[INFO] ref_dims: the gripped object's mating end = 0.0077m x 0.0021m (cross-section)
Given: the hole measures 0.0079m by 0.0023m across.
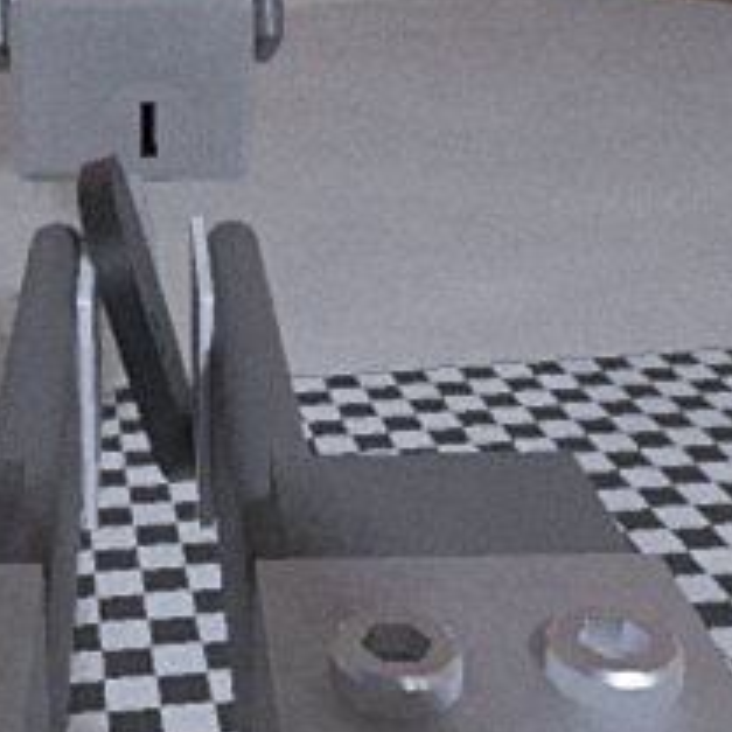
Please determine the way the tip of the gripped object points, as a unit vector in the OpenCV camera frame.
[-0.02, -0.25, 0.97]

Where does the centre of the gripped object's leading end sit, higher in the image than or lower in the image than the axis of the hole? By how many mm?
lower, 3.7 mm

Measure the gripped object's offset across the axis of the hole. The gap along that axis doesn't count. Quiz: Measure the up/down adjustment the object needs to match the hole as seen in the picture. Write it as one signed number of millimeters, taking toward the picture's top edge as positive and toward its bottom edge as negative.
+3.7 mm

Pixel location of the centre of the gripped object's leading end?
(140, 200)

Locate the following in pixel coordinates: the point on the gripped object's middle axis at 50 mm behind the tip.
(140, 326)

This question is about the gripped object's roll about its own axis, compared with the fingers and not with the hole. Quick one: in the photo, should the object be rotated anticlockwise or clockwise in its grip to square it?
It should be rotated clockwise in its grip.

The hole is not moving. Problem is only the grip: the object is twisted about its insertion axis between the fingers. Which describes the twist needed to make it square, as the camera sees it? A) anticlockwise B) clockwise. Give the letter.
B

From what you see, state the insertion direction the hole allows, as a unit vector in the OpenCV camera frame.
[-0.02, -0.25, 0.97]

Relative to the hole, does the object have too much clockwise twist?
No.

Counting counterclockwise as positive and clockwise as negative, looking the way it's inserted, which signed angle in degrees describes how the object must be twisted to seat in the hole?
-16°

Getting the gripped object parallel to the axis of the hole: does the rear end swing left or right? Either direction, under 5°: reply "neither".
neither

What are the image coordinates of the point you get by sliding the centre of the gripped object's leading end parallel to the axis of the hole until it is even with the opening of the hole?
(140, 156)

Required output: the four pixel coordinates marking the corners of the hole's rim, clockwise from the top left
(139, 100), (156, 100), (156, 157), (140, 157)

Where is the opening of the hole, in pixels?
(148, 129)

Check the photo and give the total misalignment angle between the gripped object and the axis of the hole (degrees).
0°
